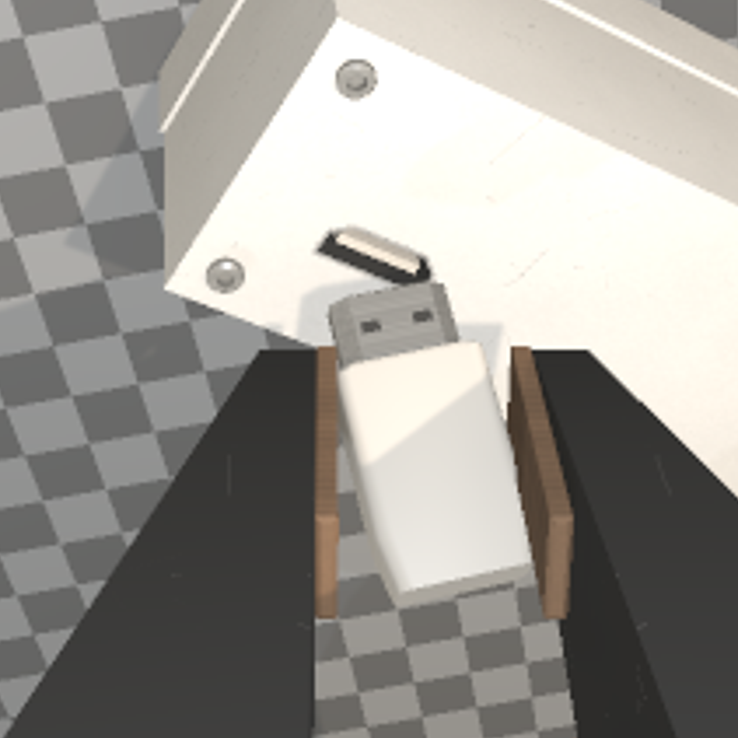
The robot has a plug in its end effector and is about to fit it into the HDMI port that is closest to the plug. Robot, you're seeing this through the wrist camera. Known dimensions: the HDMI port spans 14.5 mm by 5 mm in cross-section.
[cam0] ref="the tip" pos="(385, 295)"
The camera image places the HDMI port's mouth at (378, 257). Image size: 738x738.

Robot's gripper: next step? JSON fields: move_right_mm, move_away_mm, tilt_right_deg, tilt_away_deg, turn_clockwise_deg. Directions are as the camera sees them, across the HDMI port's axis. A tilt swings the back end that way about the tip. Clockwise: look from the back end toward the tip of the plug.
{"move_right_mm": -0.1, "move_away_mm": 0.0, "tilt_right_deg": -5, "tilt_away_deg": -30, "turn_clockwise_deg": 31}
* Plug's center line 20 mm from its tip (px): (429, 456)
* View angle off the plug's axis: 70 degrees
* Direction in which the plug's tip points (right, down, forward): [-0.23, -0.89, 0.40]
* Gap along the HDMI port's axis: 7.1 mm
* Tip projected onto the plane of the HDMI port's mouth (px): (379, 258)
